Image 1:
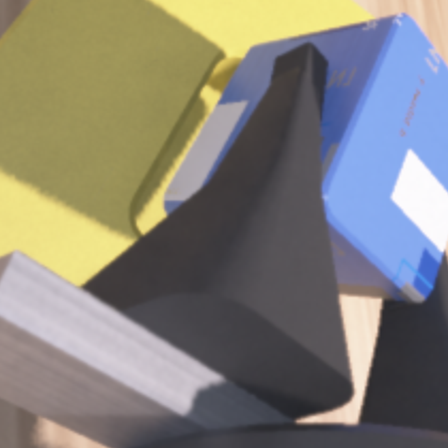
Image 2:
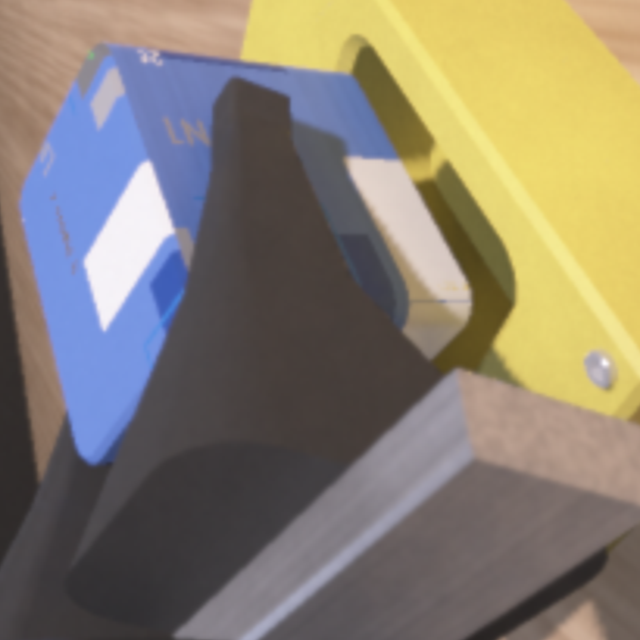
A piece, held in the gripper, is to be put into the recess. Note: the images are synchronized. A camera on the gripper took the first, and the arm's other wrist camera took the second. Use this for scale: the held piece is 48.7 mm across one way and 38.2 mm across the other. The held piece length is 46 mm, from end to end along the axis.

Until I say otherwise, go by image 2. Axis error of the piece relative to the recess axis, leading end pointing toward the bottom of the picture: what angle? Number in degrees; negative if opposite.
11
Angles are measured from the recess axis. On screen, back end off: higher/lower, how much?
Higher, 11°
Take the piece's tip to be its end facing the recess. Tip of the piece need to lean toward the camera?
Yes
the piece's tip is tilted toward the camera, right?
no
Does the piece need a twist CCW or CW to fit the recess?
It needs a 2° twist CCW.
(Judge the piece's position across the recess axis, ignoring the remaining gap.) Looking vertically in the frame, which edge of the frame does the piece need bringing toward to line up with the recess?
The top edge
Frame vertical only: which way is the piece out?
Toward the bottom
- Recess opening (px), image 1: (253, 170)
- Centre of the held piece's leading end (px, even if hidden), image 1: (260, 162)
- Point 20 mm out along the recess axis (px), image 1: (292, 154)
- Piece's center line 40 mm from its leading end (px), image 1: (394, 154)
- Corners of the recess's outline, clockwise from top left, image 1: (230, 44), (352, 127), (278, 305), (127, 225)
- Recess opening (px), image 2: (392, 227)
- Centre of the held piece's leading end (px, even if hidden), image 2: (348, 249)
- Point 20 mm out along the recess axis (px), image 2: (282, 253)
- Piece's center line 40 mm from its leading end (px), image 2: (125, 247)
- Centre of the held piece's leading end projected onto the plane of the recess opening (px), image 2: (391, 239)
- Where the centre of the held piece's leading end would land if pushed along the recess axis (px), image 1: (245, 169)
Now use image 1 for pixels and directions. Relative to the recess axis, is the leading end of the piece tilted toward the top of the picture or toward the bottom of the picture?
Up
